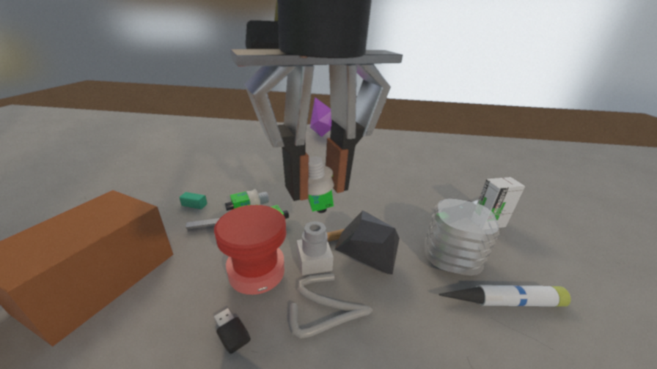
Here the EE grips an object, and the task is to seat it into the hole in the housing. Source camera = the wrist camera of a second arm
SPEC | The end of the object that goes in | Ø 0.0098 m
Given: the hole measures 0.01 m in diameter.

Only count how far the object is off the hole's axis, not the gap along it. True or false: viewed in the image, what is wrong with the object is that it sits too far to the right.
True
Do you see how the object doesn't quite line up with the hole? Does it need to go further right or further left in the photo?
It needs to go further left.
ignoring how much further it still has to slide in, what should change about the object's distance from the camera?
make it closer
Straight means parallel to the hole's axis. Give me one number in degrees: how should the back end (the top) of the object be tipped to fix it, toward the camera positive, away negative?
-5°
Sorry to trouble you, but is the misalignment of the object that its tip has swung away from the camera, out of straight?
Yes
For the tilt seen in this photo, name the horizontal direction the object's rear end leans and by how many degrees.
Left, 9°
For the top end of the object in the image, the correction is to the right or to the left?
right
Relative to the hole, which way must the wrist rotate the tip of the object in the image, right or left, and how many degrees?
Left, 9 degrees
